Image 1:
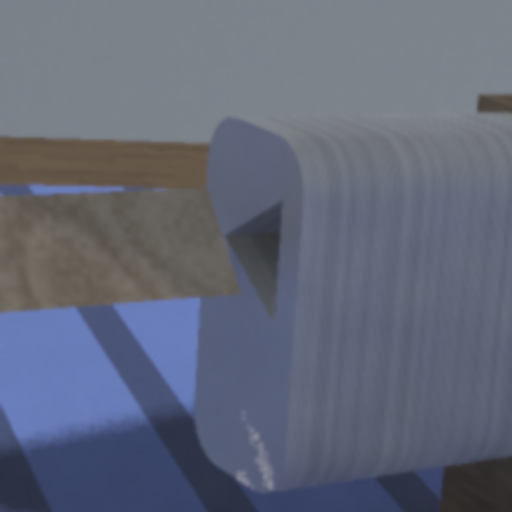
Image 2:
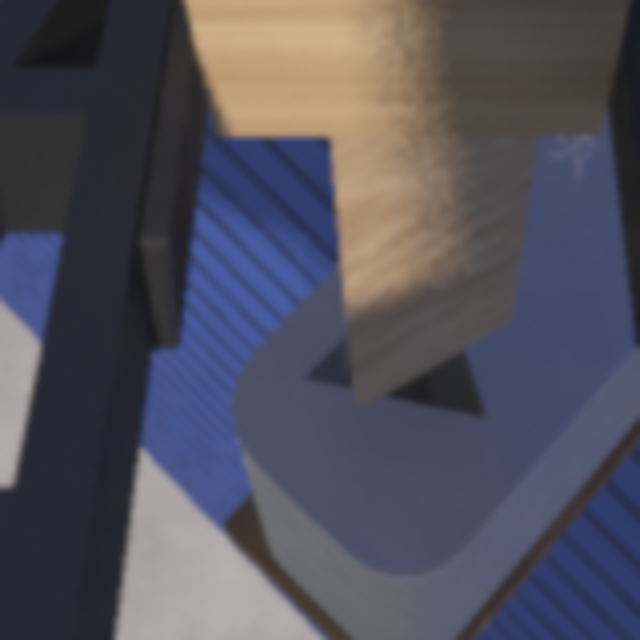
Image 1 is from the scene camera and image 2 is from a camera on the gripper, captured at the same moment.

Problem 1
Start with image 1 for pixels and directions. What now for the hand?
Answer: Roll the held peg 42° clockwise, as seen from its rear end. Then guide it straight in.
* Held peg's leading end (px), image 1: (210, 256)
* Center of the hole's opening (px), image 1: (260, 253)
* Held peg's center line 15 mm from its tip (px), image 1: (108, 263)
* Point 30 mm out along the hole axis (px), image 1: (56, 266)
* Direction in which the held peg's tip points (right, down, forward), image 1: [0.74, -0.10, 0.66]
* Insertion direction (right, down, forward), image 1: [0.74, -0.10, 0.66]
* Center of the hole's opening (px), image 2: (406, 346)
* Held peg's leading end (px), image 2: (408, 321)
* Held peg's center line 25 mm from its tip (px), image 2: (408, 224)
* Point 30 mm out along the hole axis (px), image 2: (406, 235)
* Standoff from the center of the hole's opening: 7.7 mm
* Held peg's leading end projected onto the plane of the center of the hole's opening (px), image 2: (408, 346)
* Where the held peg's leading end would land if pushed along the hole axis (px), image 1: (259, 253)
